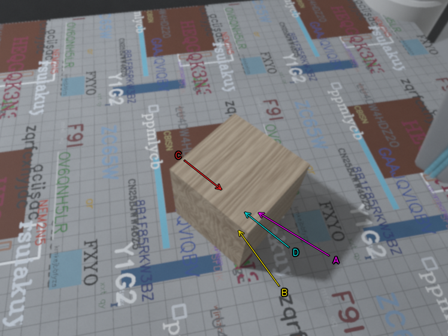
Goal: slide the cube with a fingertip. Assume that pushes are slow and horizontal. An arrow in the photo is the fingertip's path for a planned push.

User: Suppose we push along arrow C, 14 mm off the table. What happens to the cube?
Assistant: It slides along with almost no turn.

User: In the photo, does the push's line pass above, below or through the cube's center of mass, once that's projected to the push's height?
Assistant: Through it

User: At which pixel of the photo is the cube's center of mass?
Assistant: [236, 190]

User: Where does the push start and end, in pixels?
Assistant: From [184, 160] to [220, 189]
